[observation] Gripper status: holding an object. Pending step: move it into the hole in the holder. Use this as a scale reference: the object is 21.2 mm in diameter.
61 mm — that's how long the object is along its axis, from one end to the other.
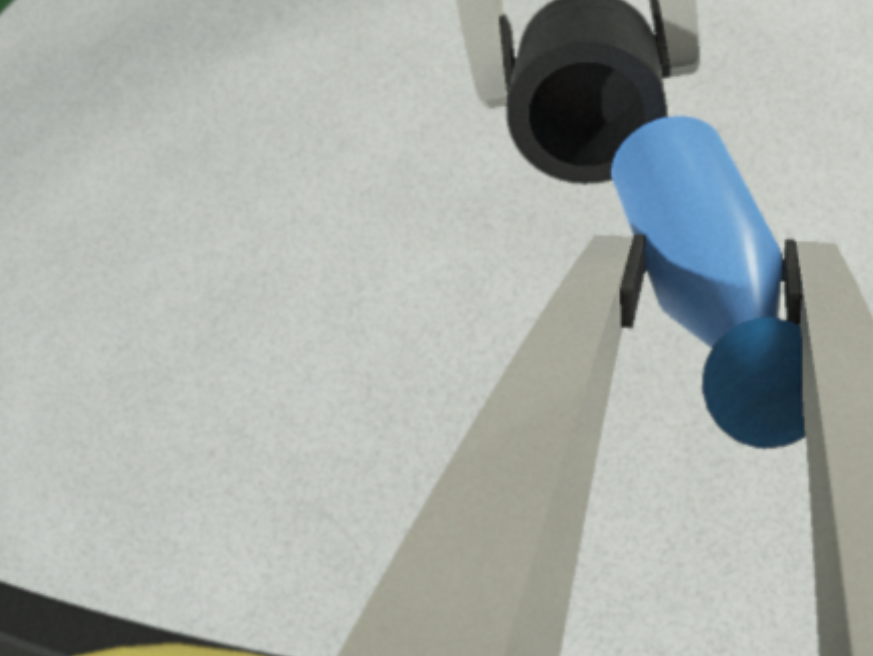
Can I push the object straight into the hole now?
No. Swing the object's back end 11.4° left and 11.1° towards the camera, pivoting on its leading end. Move the object 14 mm left and 7 mm towards the camera. Then push it straight in.
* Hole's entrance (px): (586, 115)
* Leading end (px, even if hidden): (667, 161)
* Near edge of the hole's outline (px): (581, 62)
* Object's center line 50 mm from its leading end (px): (764, 377)
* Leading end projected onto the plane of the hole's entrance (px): (665, 145)
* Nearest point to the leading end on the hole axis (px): (586, 131)
